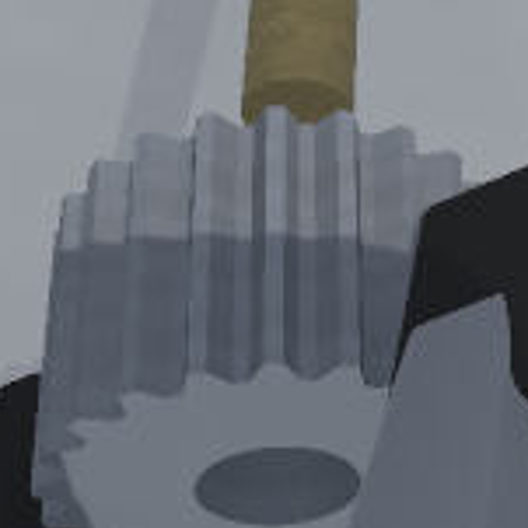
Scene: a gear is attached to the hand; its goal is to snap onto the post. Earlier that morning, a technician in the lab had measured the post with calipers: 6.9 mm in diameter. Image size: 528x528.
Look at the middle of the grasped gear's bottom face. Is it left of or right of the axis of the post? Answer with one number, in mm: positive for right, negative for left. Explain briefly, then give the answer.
Leading end at (280, 238), post at (297, 113)
Gap along the axis ≈ 8.8 mm
Pushed straight on, it lands at (287, 119)
Its miss has a component of 9.2 px left
Scale that way ≈ 16.43 px/mm
Offset = 9.2 / 16.43 = 0.6 mm
So: -0.6
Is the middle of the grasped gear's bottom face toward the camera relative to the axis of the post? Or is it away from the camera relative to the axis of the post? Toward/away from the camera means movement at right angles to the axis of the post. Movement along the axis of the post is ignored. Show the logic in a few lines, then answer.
Leading end at (280, 238), post at (297, 113)
Gap along the axis ≈ 8.8 mm
Pushed straight on, it lands at (287, 119)
Its miss has a component of 6.9 px away from the camera
Scale that way ≈ 9.91 px/mm
Offset = 6.9 / 9.91 = 0.7 mm
So: Away
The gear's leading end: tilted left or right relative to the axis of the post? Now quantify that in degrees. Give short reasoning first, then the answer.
Leading end at (280, 238)
10 mm back along its center line: (279, 388)
If it were straight, that would be at (270, 388)
The difference has a component of 8.4 px right
At about 18.24 px/mm, that's 8.4 / 18.24 = 0.5 mm
Its tail end leans asin(0.5 / 10) = 3° that way, so its leading end points left
So: Left, 3°
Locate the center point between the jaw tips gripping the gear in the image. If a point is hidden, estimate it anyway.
(279, 343)
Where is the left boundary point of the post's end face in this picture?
(240, 110)
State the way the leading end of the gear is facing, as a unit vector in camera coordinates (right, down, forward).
[-0.12, -0.74, 0.66]
